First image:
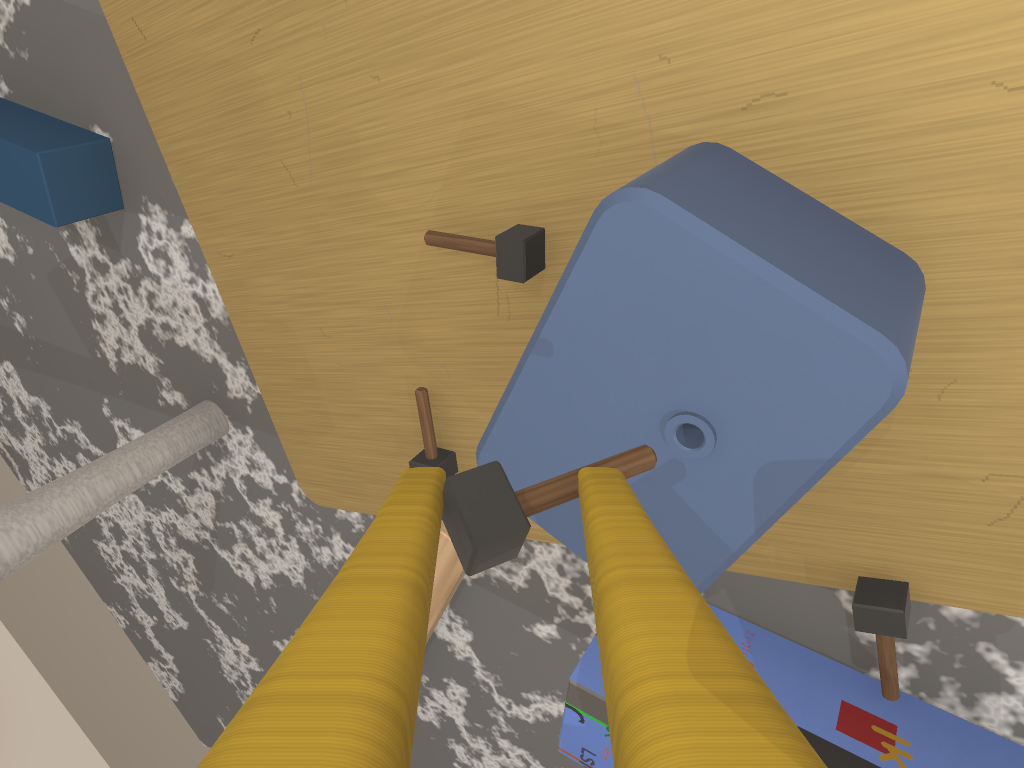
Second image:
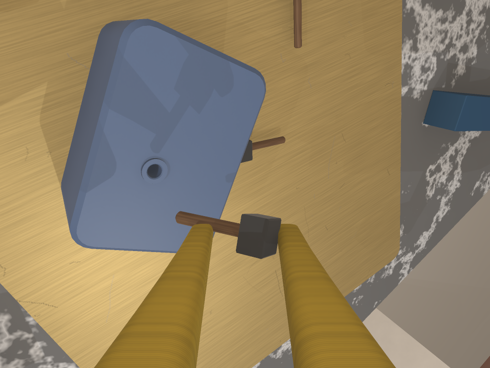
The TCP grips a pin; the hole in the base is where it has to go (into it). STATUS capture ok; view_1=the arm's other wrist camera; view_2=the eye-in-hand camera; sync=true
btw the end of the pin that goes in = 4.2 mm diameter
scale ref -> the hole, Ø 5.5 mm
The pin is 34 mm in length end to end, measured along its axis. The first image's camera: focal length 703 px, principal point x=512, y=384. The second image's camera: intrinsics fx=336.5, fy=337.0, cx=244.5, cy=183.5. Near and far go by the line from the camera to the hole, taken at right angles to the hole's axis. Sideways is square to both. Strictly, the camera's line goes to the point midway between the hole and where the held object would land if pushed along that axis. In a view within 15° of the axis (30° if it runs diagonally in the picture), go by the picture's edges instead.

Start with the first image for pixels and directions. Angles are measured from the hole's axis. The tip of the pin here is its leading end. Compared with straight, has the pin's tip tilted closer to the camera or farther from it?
Closer to the camera.

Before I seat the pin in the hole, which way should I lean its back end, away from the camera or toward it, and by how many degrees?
Toward the camera, by 16 degrees.

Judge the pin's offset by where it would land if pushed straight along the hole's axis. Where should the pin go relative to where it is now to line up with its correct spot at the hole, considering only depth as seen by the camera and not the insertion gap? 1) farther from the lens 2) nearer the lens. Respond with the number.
1

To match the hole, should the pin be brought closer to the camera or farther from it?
Farther

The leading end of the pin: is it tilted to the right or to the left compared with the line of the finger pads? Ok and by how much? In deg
63 degrees right

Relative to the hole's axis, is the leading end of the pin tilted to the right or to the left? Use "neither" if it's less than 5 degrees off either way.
right

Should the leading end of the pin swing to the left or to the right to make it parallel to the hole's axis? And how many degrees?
30 degrees left
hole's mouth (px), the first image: x=689, y=437
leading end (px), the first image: x=651, y=455
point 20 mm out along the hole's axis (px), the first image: x=651, y=496
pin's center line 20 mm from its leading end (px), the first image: x=542, y=496
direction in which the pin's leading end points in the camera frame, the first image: [0.89, -0.27, 0.35]
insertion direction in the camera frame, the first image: [0.50, -0.44, 0.74]
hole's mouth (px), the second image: x=154, y=171
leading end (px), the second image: x=177, y=216
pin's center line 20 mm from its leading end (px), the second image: x=230, y=228
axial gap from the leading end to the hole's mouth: 21.1 mm
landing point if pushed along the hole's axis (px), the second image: x=158, y=192
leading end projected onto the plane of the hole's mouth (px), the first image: x=692, y=396

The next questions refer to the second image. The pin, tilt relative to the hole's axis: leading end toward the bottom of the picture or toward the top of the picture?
down

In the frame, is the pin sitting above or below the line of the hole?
Below

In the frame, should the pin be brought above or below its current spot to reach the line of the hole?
Above
